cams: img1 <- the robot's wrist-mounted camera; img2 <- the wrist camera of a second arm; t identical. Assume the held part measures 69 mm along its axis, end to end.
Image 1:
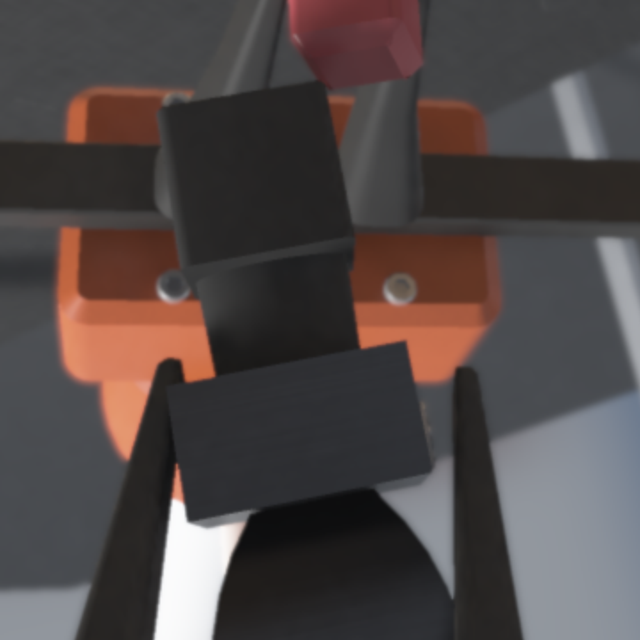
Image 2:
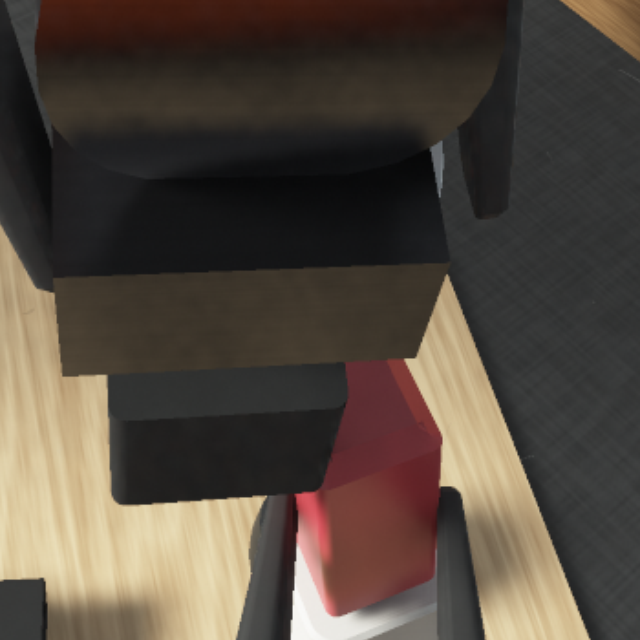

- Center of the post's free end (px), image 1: [359, 68]
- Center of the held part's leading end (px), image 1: [245, 118]
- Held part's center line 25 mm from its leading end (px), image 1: [287, 355]
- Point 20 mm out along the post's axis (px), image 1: [369, 248]
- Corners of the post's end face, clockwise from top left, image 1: [305, 56], [390, 42], [410, 79], [329, 92]
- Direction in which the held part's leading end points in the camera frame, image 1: [-0.20, -0.94, 0.28]
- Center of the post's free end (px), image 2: [357, 402]
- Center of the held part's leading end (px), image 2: [213, 403]
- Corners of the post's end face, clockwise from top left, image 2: [290, 378], [385, 345], [425, 426], [327, 462]
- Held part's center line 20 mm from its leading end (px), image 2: [226, 283]
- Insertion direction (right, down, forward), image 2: [-0.02, 0.62, 0.78]
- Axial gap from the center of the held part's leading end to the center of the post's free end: 5 mm
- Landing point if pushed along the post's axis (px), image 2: [218, 432]
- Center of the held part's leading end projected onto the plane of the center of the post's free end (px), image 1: [244, 78]

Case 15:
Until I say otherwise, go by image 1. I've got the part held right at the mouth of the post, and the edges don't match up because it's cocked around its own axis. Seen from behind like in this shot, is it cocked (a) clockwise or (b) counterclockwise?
a

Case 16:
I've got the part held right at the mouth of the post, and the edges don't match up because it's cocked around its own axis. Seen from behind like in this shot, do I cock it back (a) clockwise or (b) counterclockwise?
b

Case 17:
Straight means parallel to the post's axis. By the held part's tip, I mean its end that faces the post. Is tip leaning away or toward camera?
toward

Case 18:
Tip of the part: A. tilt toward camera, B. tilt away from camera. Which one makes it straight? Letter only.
B

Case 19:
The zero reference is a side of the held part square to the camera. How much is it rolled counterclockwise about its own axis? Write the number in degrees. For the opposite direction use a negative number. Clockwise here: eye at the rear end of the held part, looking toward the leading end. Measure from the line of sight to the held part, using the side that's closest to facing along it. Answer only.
0

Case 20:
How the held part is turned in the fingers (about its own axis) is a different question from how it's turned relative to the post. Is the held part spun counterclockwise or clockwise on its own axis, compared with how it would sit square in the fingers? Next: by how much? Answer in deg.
Clockwise, 1 degree

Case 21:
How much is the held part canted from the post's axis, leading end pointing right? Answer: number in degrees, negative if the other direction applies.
-8

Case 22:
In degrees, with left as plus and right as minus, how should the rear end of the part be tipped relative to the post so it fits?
+8°

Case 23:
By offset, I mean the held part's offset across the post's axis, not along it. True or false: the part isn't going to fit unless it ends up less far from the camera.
True

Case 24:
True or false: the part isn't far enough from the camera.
False

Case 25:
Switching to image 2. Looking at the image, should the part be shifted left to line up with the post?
No

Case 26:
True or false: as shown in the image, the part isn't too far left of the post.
False
